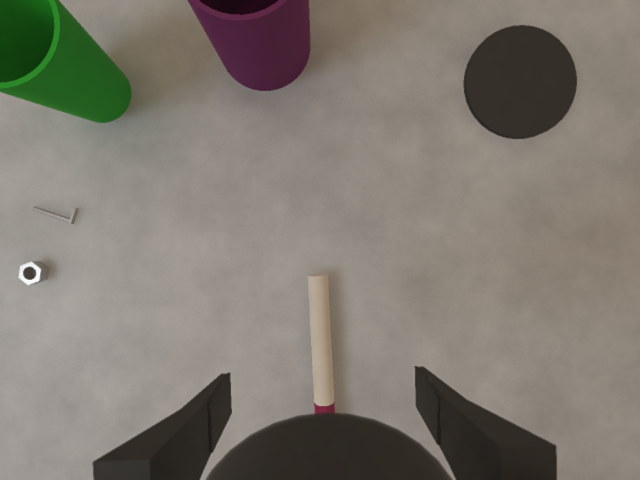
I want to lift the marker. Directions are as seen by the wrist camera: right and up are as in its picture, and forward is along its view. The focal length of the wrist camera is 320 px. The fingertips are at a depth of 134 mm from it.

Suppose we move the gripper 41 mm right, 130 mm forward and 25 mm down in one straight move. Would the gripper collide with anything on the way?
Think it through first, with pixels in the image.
Path of the gripper's tip: (323, 389) to (371, 346)
Height above the table: 126 mm to -3 mm
After 119 mm, a finger hits the marker at (317, 340).
Answer: Yes.

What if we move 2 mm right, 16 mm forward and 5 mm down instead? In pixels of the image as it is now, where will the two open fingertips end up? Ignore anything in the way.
(245, 386) and (409, 381)
